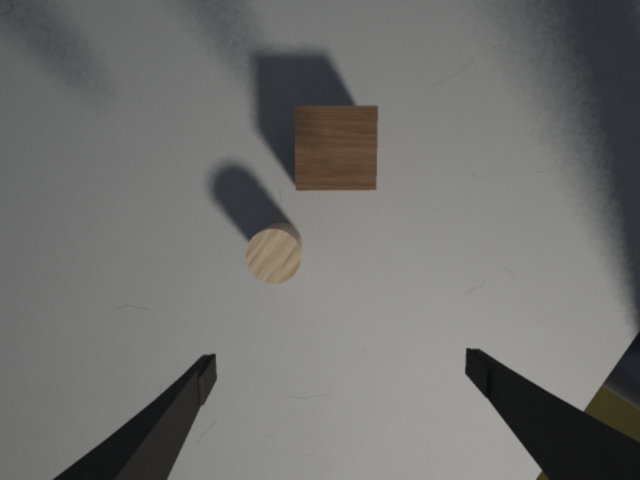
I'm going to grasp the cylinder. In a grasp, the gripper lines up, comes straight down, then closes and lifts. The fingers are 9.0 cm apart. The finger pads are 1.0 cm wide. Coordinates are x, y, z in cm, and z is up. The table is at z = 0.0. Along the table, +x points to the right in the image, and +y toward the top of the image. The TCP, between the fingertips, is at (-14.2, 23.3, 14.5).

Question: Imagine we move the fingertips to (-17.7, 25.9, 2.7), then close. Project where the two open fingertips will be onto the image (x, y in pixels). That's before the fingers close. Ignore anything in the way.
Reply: (209, 246) and (342, 244)

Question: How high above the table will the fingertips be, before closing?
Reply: 2.7 cm

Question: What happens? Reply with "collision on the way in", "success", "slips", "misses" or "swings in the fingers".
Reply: success
